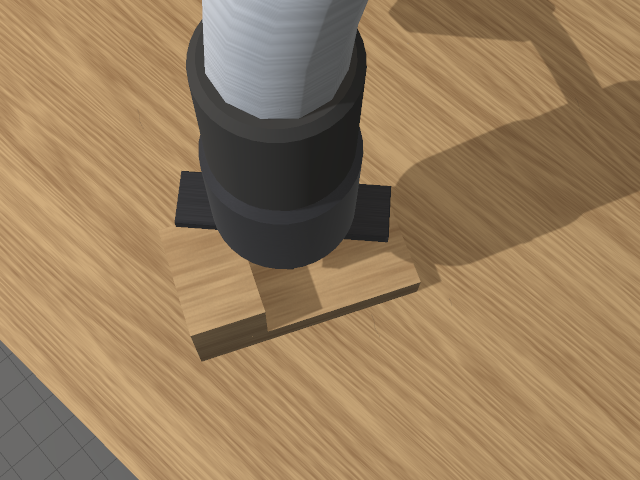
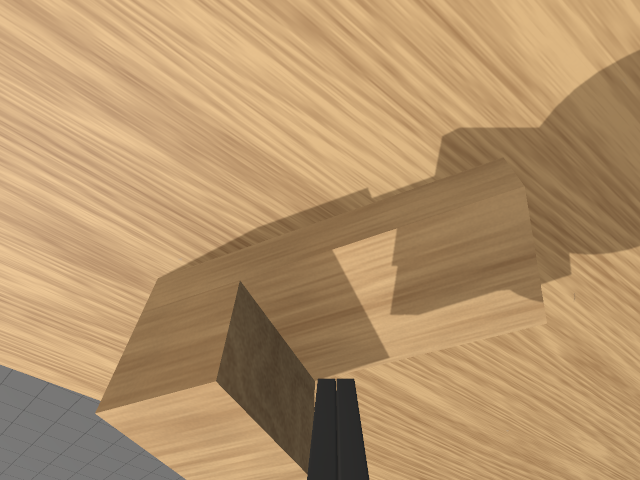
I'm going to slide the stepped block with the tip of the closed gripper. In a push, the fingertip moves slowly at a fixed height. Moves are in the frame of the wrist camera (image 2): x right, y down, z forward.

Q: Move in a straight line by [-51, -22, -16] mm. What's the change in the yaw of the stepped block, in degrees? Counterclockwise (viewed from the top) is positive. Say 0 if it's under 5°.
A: 13

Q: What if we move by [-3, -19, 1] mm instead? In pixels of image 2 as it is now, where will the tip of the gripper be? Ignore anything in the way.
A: [322, 328]

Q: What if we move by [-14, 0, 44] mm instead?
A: [293, 355]

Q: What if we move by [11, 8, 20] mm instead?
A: [367, 404]

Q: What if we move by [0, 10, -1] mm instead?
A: [335, 444]

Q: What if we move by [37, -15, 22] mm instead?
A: [452, 328]

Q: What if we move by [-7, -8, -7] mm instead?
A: [308, 379]

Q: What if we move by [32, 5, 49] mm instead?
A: [417, 366]

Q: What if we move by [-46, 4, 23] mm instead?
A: [186, 386]
